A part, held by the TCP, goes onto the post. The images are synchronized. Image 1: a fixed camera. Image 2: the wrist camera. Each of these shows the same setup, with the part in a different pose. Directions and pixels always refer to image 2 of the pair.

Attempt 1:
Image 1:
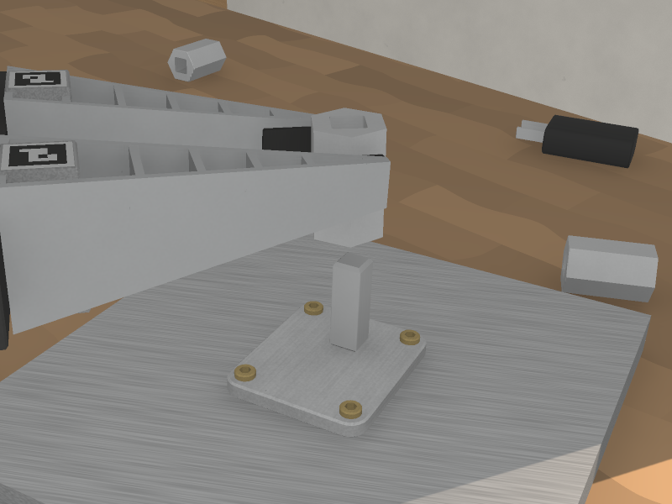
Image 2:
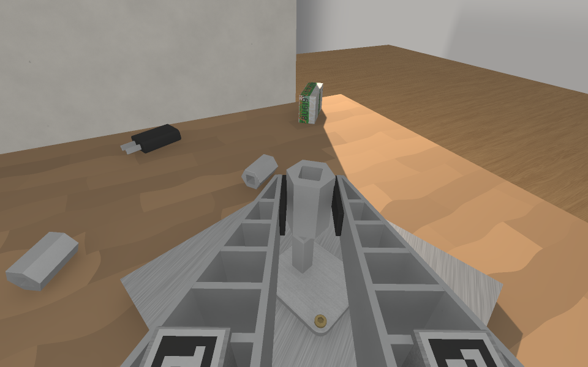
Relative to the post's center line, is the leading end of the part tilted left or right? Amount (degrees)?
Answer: Left, 1 deg
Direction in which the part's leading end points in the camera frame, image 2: [-0.02, 0.77, 0.63]
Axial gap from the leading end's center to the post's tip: 11.4 mm

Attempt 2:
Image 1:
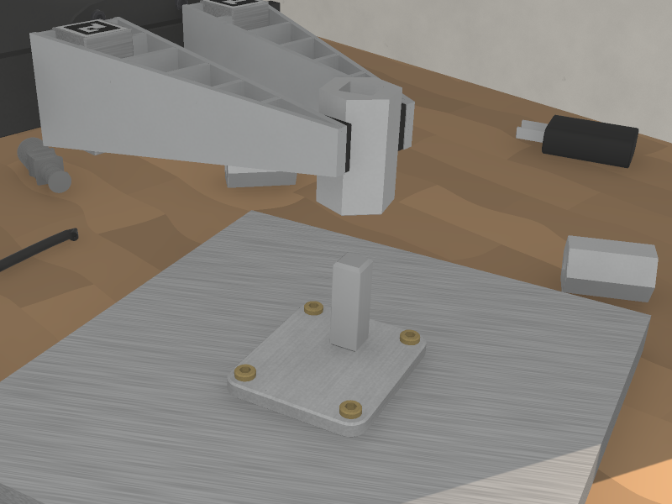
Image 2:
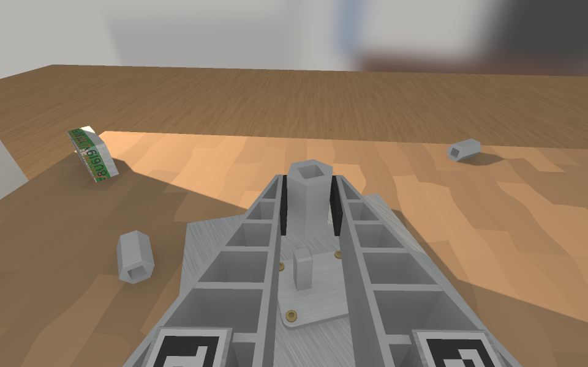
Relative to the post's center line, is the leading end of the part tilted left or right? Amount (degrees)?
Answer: 0 deg
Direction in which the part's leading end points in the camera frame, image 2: [0.00, 0.81, 0.59]
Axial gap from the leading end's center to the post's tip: 21.0 mm

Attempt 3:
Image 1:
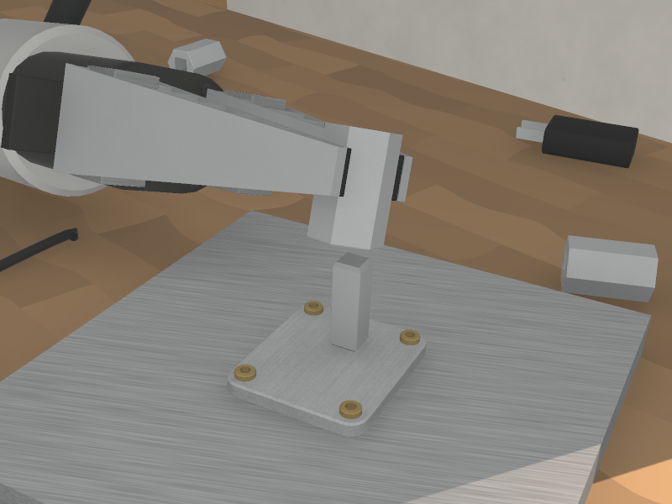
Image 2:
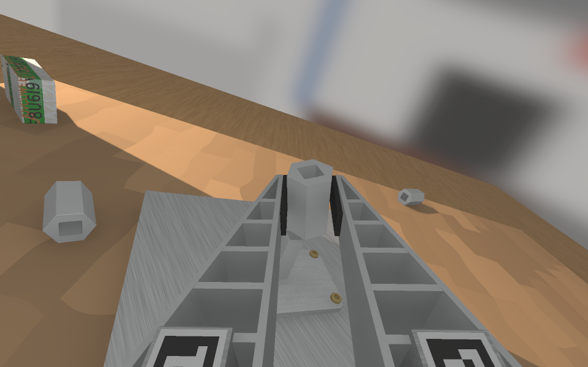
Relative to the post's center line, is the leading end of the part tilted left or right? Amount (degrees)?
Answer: Right, 16 deg
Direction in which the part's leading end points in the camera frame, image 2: [0.00, 0.81, 0.59]
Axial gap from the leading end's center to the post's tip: 8.2 mm

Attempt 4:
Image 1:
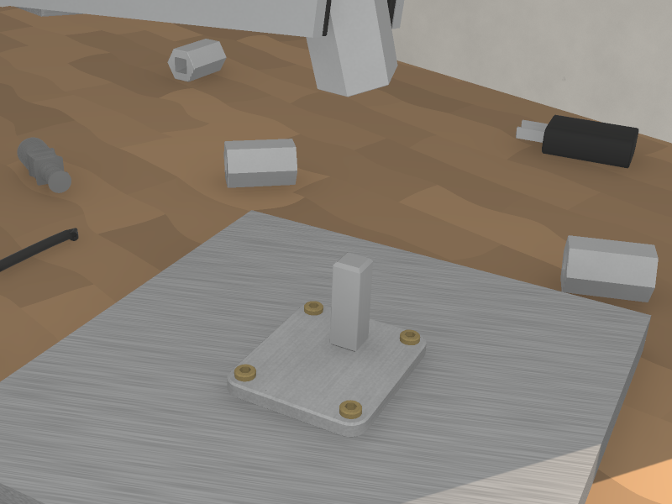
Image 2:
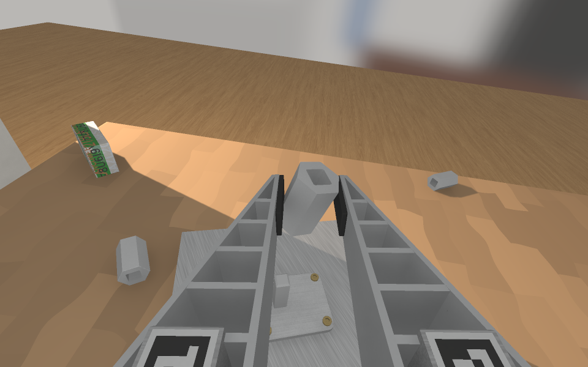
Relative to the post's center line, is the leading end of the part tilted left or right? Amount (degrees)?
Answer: Left, 14 deg
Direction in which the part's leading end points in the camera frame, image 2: [-0.34, 0.67, 0.66]
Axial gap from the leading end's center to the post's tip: 57.0 mm

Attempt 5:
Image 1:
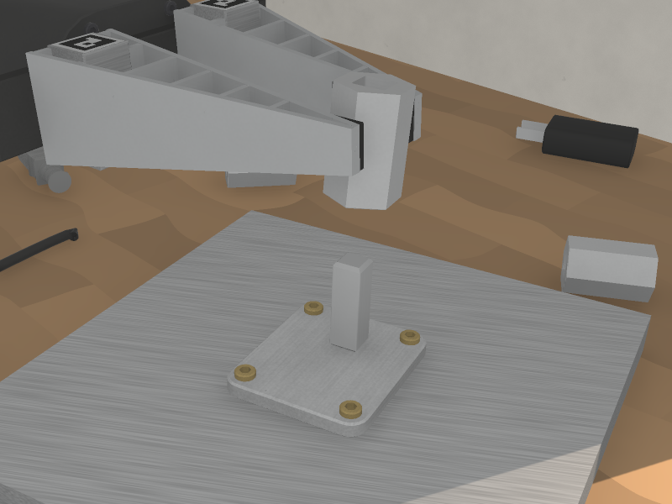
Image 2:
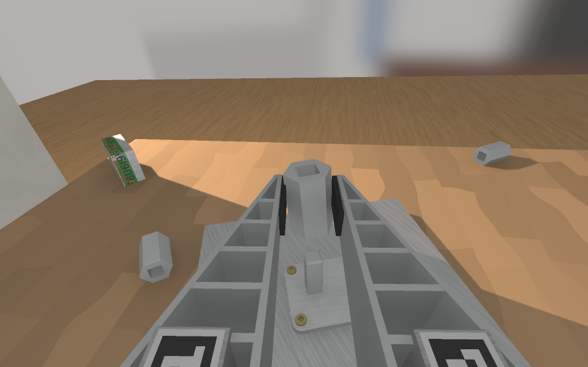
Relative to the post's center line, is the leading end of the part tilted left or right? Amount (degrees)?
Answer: Right, 3 deg
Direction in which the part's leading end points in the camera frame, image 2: [0.10, 0.84, 0.54]
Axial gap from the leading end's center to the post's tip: 21.8 mm

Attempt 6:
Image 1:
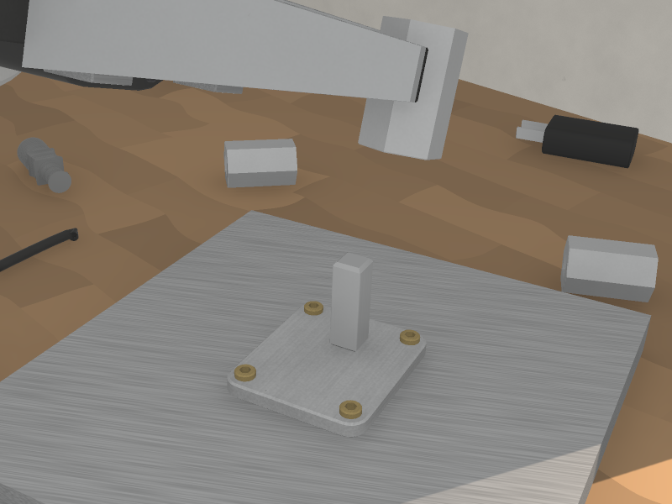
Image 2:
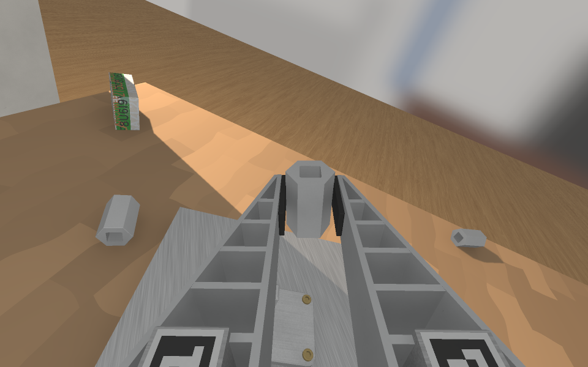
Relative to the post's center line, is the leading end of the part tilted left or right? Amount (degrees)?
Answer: Right, 17 deg
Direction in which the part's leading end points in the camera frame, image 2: [0.00, 0.81, 0.59]
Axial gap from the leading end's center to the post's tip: 41.0 mm
